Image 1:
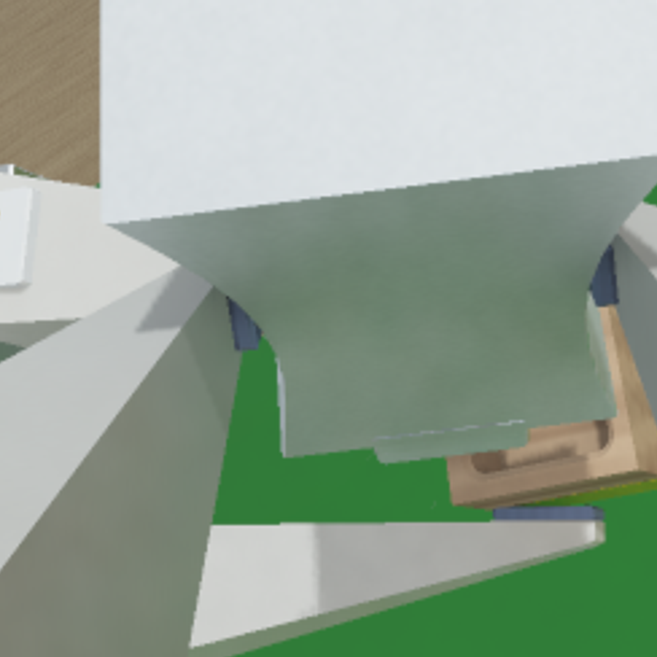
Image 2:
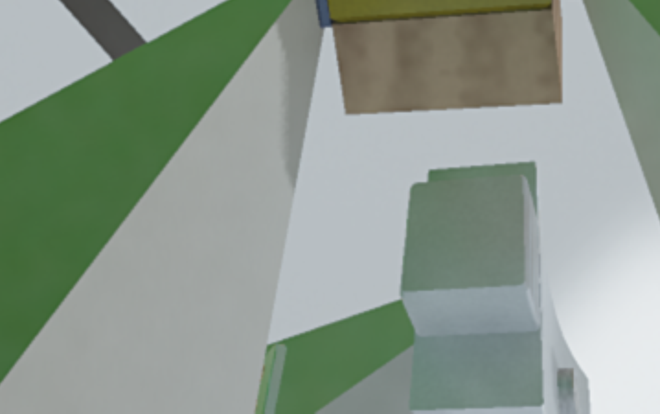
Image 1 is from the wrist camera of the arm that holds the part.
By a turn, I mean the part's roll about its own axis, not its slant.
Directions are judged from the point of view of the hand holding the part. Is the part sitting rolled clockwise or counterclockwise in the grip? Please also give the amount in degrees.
0°
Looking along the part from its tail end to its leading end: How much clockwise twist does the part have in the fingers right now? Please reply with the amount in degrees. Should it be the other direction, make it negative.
0
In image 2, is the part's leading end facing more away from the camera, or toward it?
toward
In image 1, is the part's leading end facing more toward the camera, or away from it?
away
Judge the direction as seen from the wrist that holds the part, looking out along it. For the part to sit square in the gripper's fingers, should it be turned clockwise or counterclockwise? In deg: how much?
0°
